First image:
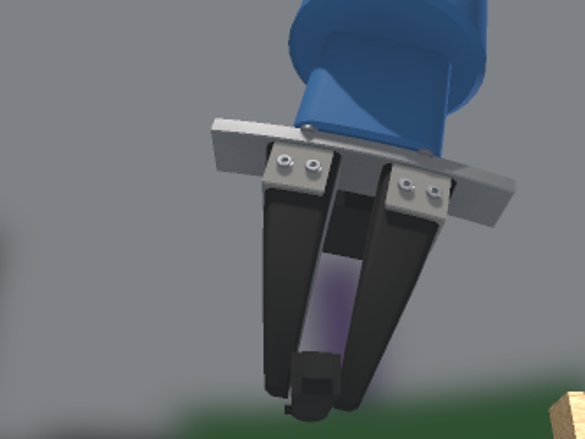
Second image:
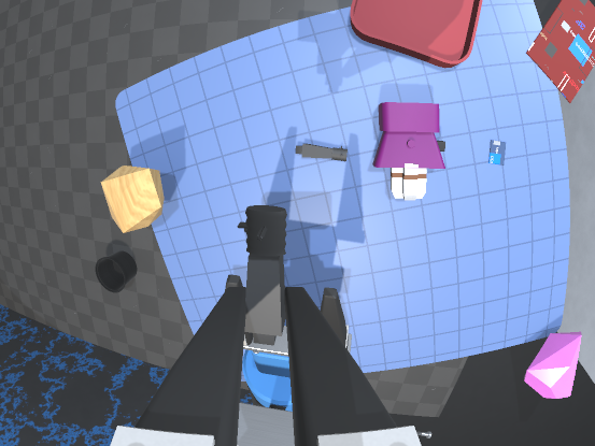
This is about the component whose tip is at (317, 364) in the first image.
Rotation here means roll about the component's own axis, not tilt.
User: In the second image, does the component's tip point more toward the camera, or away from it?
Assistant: away

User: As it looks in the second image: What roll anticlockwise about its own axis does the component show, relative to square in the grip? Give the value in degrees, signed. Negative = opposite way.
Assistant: -11

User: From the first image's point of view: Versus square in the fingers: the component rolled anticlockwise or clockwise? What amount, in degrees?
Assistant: 11° anticlockwise
